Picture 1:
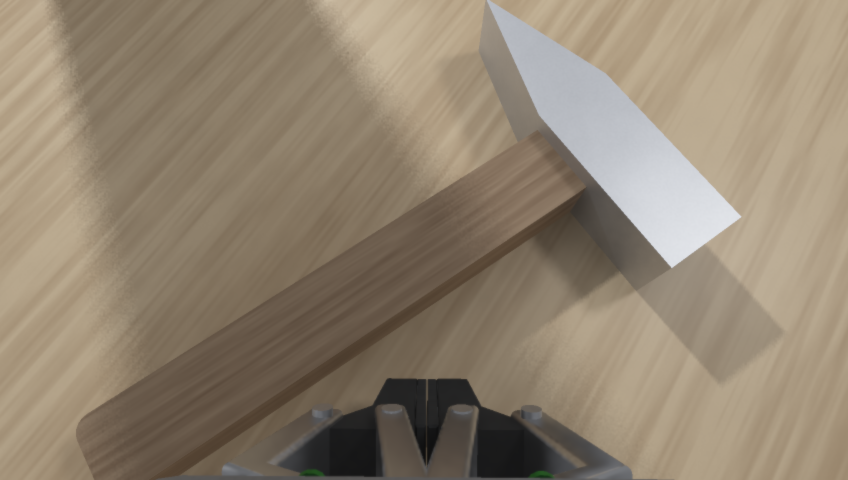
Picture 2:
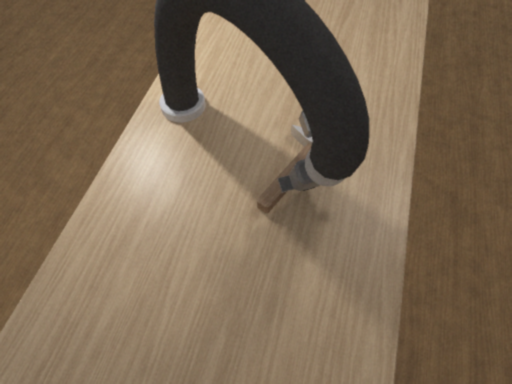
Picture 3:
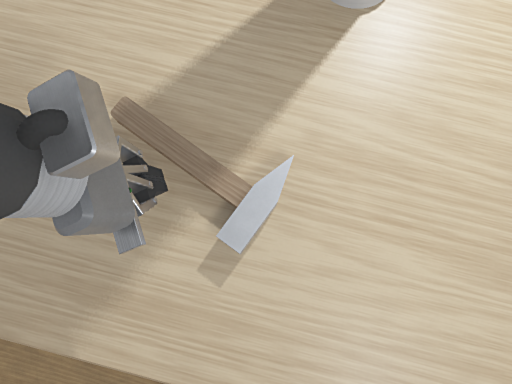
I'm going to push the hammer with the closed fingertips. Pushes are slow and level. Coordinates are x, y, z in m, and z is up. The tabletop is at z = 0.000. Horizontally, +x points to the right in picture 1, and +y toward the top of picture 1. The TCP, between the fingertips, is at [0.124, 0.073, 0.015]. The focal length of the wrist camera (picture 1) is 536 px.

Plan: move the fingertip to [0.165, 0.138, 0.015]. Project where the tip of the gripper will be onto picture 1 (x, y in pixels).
[556, 192]

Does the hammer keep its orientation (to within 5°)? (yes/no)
no

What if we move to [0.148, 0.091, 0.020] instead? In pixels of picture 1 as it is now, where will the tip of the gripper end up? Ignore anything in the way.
[510, 340]

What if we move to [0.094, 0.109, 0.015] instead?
[323, 281]
